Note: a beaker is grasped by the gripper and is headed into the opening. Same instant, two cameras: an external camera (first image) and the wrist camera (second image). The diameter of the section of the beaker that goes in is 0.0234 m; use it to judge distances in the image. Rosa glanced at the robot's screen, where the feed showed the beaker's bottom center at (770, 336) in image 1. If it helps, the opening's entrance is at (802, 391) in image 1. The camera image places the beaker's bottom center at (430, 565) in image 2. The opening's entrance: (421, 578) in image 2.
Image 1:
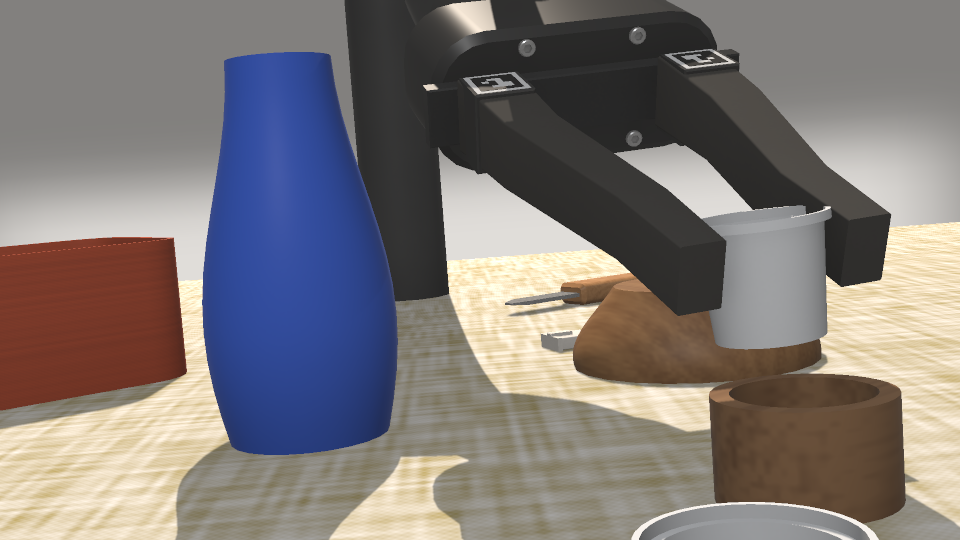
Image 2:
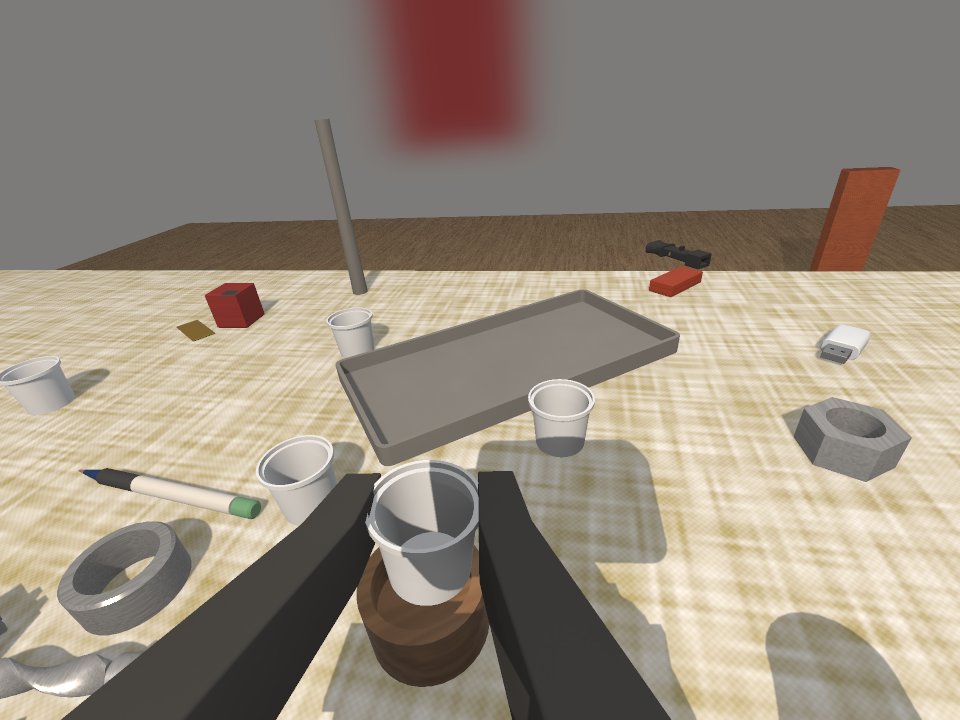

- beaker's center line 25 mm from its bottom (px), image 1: (757, 221)
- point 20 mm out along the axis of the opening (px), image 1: (798, 298)
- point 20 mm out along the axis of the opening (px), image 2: (411, 535)
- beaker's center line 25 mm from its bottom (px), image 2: (424, 504)
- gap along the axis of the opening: 12 mm
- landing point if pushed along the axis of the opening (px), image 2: (435, 590)
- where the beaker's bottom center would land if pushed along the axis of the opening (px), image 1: (773, 390)
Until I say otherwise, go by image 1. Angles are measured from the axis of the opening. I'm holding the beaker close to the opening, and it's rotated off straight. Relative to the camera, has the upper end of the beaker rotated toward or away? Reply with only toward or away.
toward
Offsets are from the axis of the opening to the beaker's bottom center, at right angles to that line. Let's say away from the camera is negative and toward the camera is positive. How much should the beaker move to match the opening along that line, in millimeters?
+1 mm
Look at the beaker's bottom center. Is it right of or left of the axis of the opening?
left
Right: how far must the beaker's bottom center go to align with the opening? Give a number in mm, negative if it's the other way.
6
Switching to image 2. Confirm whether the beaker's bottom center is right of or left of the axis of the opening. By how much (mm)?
right, 3 mm
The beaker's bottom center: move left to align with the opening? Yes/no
yes
